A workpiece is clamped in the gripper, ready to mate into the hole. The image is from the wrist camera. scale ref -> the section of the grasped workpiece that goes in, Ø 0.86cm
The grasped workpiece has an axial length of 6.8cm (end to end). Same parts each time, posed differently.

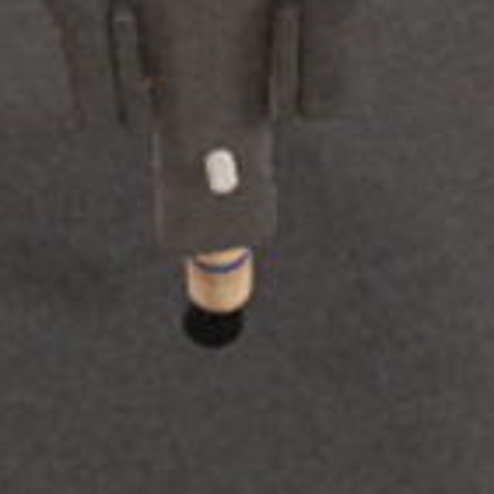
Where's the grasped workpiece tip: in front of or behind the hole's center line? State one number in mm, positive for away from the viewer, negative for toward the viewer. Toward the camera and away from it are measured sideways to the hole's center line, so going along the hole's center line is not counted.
-0.6

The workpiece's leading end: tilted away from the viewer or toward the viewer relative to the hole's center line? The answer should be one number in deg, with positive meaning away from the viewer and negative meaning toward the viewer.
0

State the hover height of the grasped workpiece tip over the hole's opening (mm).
11.6 mm

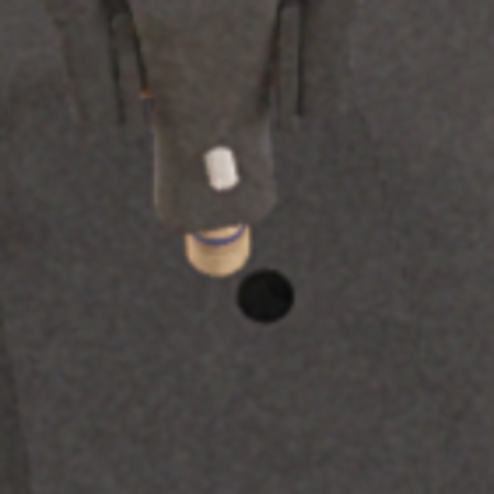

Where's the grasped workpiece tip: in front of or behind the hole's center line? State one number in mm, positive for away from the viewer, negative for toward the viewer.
-0.3

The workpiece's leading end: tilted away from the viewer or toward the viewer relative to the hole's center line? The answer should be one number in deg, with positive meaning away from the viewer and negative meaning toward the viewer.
0

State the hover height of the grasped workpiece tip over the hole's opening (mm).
19.2 mm

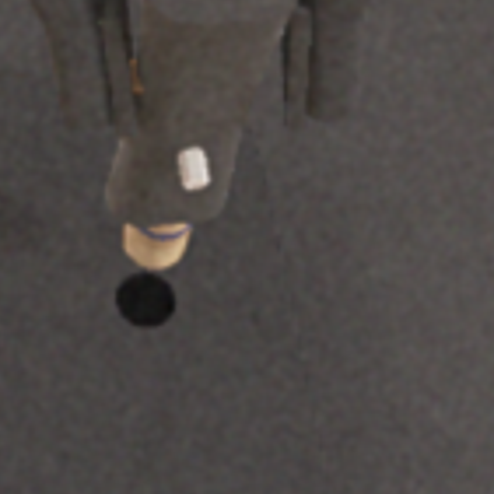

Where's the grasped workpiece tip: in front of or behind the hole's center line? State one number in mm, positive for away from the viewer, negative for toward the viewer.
3.7

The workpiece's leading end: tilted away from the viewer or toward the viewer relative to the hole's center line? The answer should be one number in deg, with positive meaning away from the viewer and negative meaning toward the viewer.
6

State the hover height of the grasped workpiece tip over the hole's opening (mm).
11.0 mm
